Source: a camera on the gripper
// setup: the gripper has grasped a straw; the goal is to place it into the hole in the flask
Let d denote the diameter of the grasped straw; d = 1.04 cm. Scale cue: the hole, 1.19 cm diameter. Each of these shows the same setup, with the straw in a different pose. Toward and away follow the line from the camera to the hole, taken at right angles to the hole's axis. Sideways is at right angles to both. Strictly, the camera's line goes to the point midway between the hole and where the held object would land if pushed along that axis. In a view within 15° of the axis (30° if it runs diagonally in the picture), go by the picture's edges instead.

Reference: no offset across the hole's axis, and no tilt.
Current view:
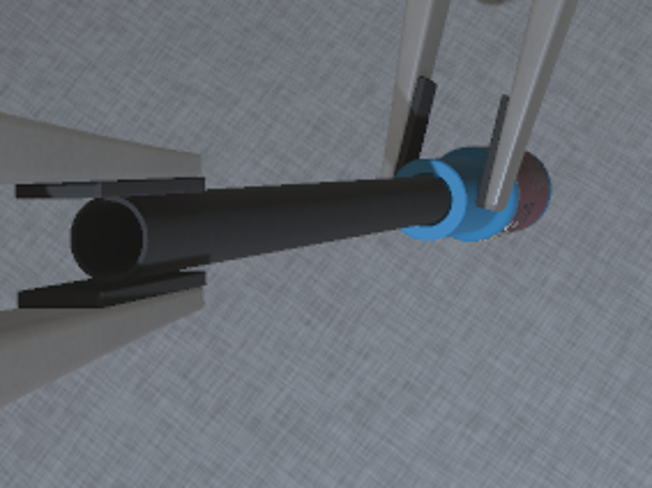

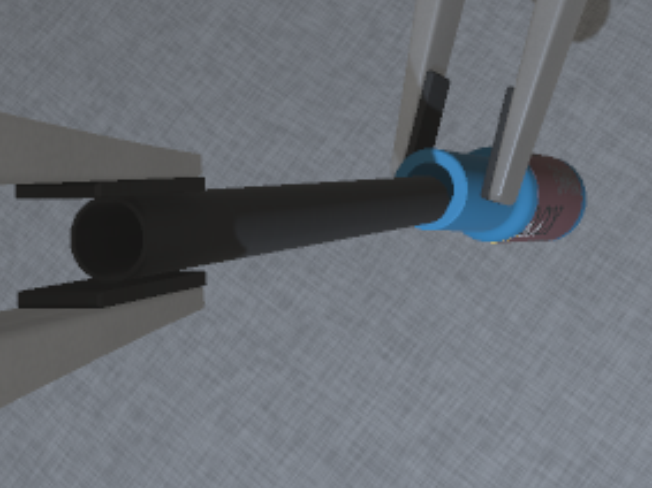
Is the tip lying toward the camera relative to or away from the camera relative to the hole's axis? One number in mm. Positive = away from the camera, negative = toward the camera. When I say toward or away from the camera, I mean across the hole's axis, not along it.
0
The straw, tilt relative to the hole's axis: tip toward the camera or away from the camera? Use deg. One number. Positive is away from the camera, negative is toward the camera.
7.2
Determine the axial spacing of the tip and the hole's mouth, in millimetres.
1 mm

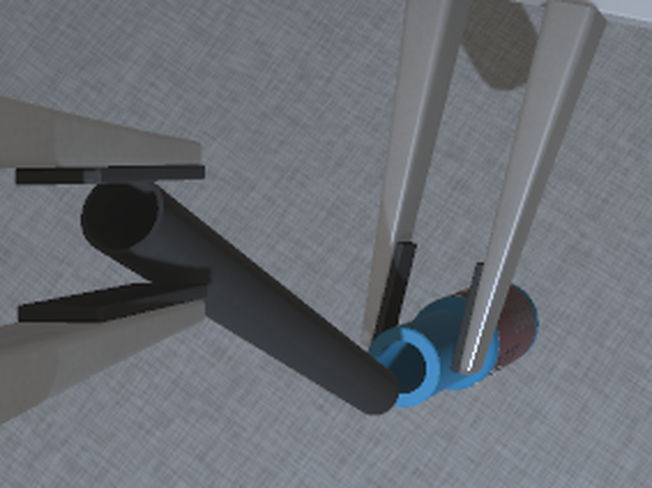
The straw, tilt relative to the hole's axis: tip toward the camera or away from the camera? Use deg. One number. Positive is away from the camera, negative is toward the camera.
15.3
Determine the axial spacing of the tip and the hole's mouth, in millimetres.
16 mm

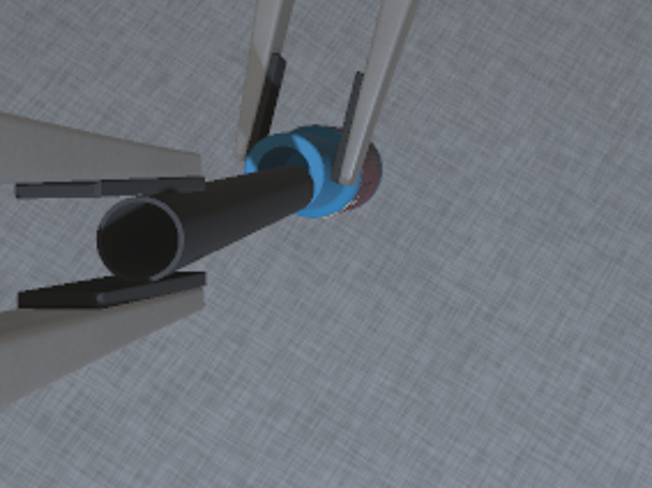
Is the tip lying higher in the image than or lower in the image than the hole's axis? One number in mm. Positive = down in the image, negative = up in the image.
3
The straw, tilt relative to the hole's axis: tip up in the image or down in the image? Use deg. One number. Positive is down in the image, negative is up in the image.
-1.4
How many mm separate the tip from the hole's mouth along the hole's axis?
Unclear when looking along the axis: about 0 to 23 mm. A side view would help.

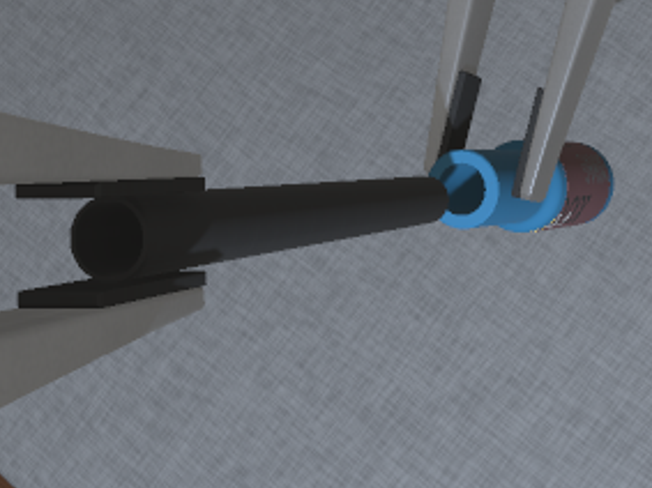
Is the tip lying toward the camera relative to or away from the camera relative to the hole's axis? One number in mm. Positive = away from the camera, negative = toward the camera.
3
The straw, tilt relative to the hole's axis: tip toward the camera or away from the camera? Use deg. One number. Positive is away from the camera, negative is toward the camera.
8.2
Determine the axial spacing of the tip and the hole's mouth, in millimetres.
12 mm

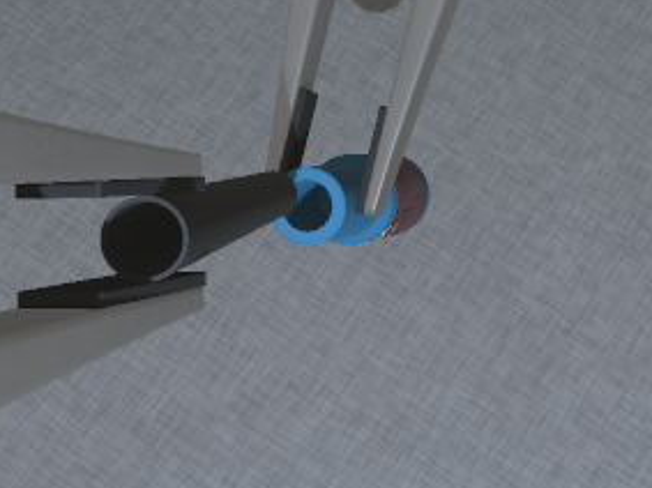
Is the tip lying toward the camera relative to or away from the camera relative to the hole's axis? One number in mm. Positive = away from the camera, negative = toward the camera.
4
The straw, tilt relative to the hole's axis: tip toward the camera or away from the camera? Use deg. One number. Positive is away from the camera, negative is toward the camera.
11.9
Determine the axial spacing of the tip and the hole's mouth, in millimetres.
11 mm

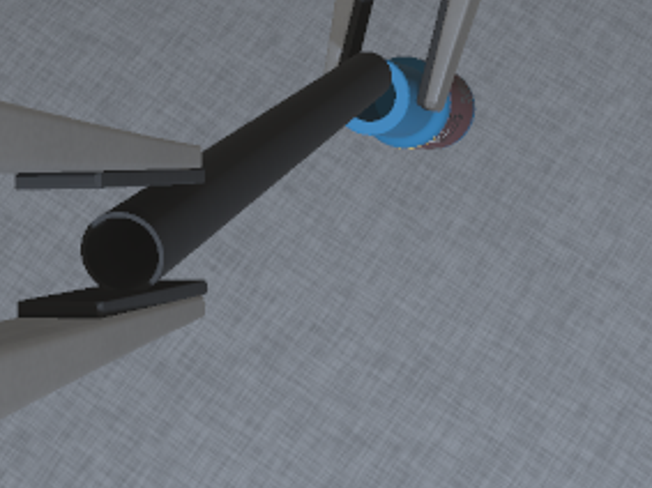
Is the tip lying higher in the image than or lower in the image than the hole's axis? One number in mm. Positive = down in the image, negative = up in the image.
-4
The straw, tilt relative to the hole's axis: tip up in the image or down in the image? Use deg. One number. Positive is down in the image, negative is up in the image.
-13.1
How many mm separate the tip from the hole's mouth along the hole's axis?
Unclear when looking along the axis: about 3 to 33 mm. A side view would help.
